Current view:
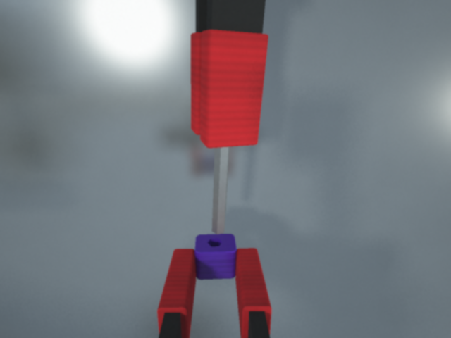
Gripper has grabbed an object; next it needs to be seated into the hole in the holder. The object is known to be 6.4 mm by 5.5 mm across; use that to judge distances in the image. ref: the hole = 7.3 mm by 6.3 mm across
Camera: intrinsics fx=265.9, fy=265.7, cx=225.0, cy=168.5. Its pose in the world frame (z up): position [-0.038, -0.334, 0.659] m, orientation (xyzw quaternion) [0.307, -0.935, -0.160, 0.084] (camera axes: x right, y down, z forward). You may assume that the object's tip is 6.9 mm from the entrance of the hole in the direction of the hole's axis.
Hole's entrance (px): (214, 242)
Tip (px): (218, 230)
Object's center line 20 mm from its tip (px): (220, 193)
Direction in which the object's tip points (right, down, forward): [-0.05, 0.91, 0.40]
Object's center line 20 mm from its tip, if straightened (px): (218, 192)
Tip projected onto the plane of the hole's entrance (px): (218, 243)
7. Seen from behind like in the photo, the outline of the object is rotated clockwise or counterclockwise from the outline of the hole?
counterclockwise
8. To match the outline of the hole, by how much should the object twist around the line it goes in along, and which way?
Clockwise, 16°.
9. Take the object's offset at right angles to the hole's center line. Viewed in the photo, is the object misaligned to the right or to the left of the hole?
Right
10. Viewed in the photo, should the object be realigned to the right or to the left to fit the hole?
Left
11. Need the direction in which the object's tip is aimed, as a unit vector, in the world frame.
[-0.56, 0.82, -0.06]
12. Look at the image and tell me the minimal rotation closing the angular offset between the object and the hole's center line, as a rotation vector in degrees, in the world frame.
[1, 1, 2]
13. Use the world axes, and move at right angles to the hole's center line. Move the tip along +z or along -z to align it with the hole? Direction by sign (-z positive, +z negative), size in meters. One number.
0.0006
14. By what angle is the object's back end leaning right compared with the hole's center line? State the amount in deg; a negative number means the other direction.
2
